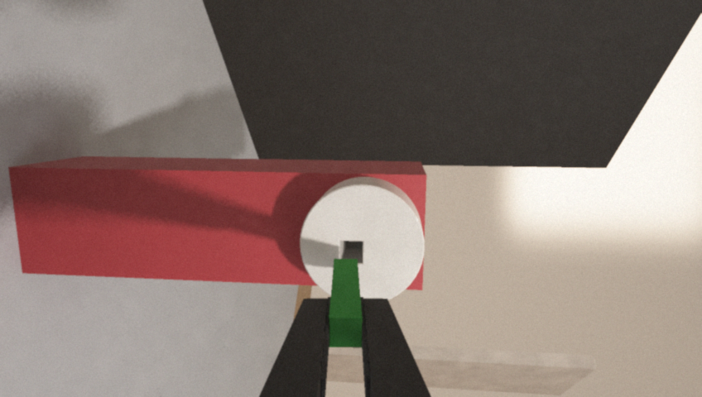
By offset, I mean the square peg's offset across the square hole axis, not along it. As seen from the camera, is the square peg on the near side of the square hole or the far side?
far
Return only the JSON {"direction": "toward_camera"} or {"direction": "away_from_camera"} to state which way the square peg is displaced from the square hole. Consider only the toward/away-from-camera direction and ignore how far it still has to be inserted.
{"direction": "away_from_camera"}
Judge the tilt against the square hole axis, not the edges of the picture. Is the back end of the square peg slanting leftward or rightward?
It slants rightward.
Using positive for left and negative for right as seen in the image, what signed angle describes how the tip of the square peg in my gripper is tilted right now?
6°
